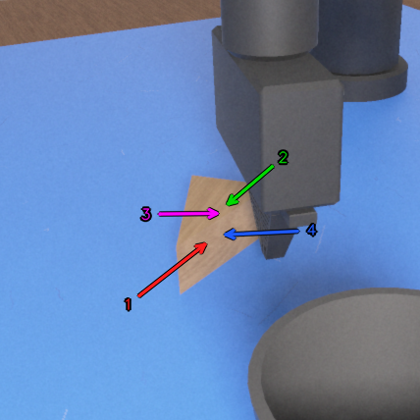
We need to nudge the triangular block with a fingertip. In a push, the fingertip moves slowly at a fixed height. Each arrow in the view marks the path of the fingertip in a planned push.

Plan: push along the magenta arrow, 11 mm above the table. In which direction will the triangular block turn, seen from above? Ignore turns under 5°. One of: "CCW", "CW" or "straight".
CW

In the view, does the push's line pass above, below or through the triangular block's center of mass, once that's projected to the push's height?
Above it

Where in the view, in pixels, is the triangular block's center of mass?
(215, 222)

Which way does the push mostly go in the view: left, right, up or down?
right

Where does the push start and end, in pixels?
From (159, 213) to (216, 213)
